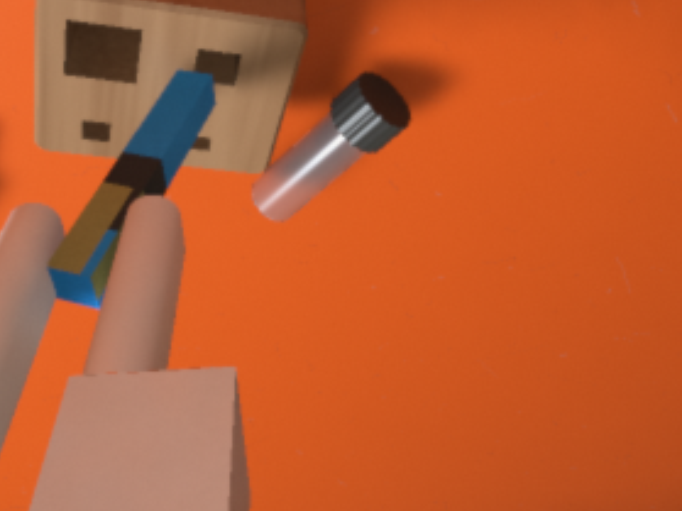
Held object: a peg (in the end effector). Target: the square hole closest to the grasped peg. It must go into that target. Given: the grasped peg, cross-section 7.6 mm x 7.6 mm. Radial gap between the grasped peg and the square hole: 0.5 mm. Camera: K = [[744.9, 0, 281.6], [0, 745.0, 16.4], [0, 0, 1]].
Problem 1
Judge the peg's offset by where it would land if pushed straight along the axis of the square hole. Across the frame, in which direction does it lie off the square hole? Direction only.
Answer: left
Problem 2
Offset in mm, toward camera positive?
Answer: -3.1 mm
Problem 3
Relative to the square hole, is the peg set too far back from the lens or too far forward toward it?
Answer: Too far back from the lens, 3.1 mm.
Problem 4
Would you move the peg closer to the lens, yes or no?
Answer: Yes
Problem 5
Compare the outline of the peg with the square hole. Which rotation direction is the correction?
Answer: Clockwise
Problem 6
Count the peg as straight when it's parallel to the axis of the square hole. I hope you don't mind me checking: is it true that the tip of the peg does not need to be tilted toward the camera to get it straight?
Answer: No
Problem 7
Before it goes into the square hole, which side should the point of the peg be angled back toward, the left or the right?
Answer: It should be angled back toward the left.
